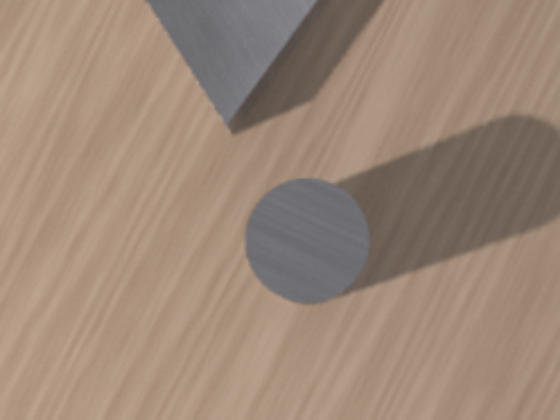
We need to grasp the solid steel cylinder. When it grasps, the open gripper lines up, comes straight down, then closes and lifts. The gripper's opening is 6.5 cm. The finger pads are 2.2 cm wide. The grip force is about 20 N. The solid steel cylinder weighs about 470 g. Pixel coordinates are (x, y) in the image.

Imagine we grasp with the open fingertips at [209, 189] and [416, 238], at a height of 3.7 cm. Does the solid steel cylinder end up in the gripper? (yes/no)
yes
